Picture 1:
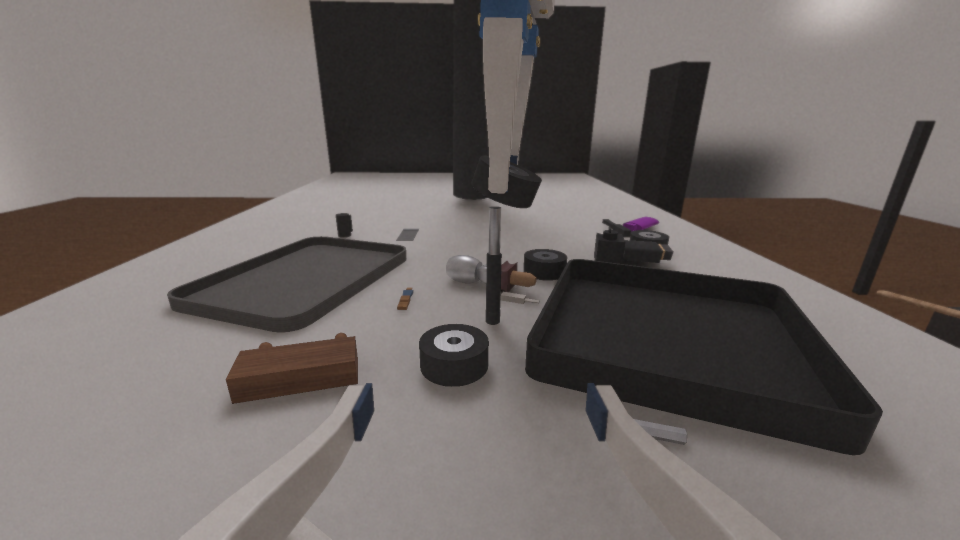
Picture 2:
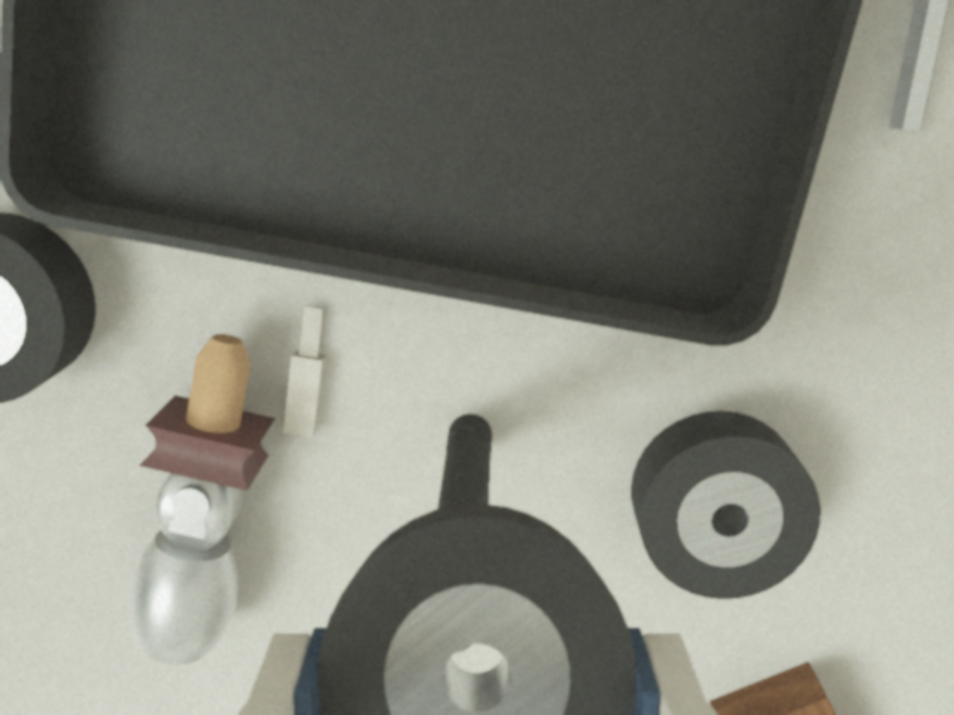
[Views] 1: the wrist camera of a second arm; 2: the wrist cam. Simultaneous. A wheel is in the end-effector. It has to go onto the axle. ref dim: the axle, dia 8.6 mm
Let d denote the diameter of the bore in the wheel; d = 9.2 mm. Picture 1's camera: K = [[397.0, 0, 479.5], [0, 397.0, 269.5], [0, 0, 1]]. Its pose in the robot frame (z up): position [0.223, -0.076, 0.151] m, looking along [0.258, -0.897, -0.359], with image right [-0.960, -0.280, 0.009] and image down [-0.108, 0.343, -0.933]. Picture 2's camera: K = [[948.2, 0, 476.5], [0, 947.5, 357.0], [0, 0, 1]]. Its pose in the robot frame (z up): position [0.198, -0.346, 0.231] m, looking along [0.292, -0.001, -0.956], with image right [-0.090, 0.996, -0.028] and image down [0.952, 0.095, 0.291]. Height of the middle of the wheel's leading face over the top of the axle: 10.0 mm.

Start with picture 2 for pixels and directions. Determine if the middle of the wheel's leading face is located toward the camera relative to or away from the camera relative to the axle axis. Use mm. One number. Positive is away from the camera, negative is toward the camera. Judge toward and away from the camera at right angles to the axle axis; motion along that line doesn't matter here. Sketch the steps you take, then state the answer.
Picture 2: leading end at (476, 643), axle at (451, 631)
Picture 1: leading end at (501, 194), axle at (495, 207)
Let g be the gap along the axis, d the offset away from picture 2's camera, and s the offset to the right in picture 2
s ≈ 4.2 mm
In picture 2 it looks 1.3 mm out along the axis: 0.55 g + 0.84 d - 0.02 s = 1.3
In picture 1 it looks 8.7 mm out along the axis: 0.98 g + 0.05 d - 0.2 s = 8.7
Solving: g = 10.0 mm, d = -4.9 mm
Answer: -4.9

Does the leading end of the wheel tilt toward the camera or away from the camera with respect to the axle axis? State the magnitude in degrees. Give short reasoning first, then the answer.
If it were straight, the wheel would be seen about 34° from end-on
It's seen about 14° from end-on
Its back end leans 34 - 14 = 20° toward the camera, so its leading end points away from the camera
Answer: Away, 20 degrees

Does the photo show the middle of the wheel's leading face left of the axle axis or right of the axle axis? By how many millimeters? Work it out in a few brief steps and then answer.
Leading end at (476, 643), axle at (451, 631)
Gap along the axis ≈ 10.0 mm
Pushed straight on, it lands at (478, 608)
Its miss has a component of 25.1 px right
Scale that way ≈ 5.95 px/mm
Offset = 25.1 / 5.95 = 4.2 mm
Answer: Right, 4.2 mm
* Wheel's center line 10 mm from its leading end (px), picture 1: (506, 181)
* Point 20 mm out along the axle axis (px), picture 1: (495, 178)
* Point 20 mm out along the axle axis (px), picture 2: (444, 708)
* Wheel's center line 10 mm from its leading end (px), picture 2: (476, 660)
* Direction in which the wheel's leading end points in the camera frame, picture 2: [-0.01, 0.05, 1.00]
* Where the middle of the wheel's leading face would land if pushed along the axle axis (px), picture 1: (500, 209)

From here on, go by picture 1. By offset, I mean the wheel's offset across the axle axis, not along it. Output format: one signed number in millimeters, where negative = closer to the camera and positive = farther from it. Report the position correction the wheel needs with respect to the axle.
5.1

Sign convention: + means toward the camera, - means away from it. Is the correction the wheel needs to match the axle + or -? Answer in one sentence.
The correction is -.

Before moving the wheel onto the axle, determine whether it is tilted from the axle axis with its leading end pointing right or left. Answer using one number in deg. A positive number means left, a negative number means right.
19
